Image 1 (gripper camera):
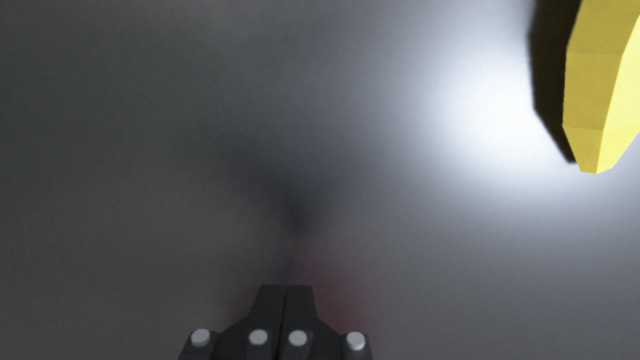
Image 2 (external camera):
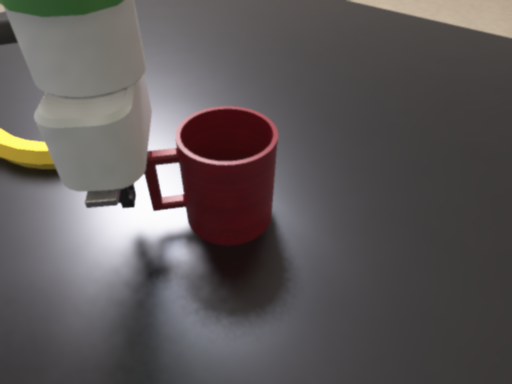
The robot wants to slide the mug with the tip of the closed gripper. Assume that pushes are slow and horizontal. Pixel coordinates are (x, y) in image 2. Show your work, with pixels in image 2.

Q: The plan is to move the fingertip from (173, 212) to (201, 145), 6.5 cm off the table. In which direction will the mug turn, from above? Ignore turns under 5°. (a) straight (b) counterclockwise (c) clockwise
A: Center of mass: (221, 182)
Looking along the push, its line passes 2.0 cm left of the center of mass.
Pushing on the left turns it clockwise.
Answer: c
